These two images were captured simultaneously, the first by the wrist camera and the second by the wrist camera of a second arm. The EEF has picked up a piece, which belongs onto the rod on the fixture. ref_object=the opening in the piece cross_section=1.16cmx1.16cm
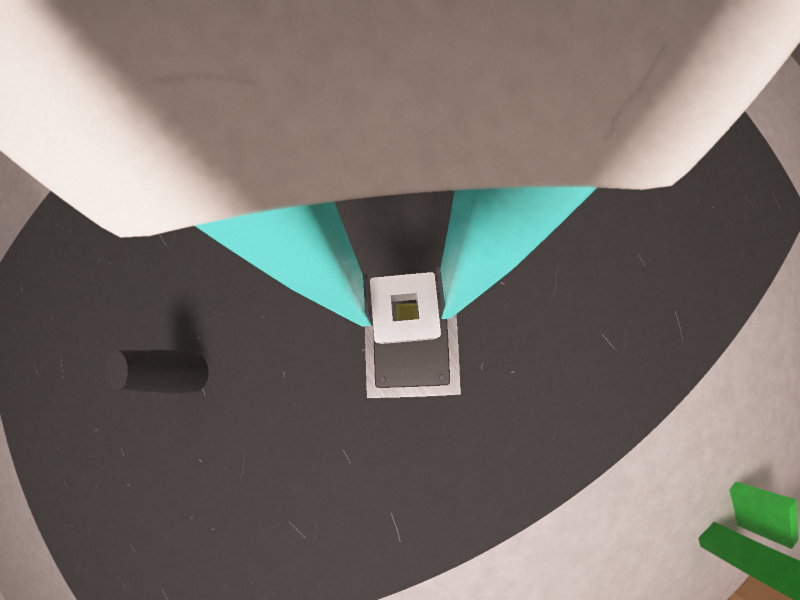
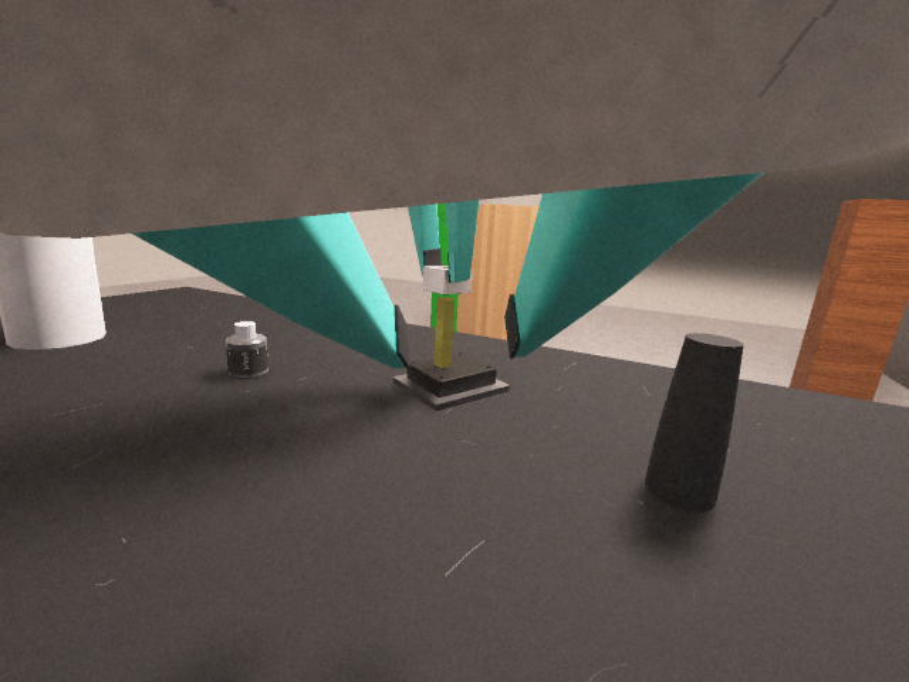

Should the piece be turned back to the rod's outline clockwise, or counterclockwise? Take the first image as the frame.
clockwise

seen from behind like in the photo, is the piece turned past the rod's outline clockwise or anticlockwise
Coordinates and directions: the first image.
anticlockwise

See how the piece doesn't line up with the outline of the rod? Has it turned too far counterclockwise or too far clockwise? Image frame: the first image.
counterclockwise
